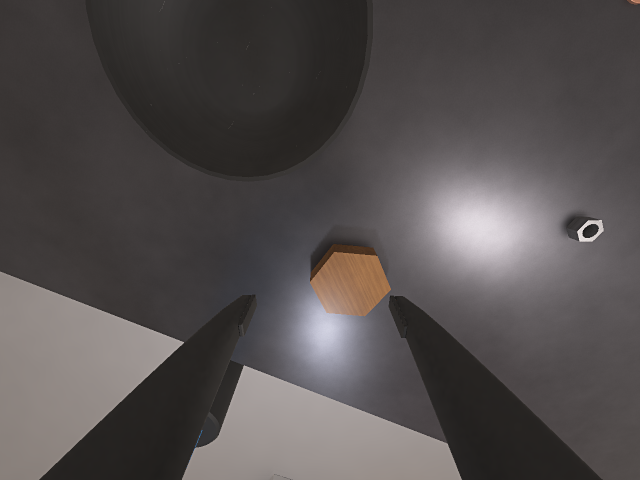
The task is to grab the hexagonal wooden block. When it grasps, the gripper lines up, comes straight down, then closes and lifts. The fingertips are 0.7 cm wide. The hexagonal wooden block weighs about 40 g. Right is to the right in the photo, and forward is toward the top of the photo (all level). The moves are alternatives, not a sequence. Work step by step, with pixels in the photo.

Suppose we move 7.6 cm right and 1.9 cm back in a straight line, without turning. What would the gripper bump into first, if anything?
Path of the gripper's tip: (322, 300) to (462, 331)
Height above the table: 10.3 cm to 10.3 cm
Nothing is in the way.
Answer: Nothing

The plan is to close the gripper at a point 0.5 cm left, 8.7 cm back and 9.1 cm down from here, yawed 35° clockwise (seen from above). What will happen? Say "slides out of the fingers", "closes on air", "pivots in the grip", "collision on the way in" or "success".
Open fingertips: (289, 301) and (344, 332)
Their height above the table: 1.2 cm
Way in: clear.
Between the pads: nothing. They close 1.0 cm to the side of it.
Answer: closes on air
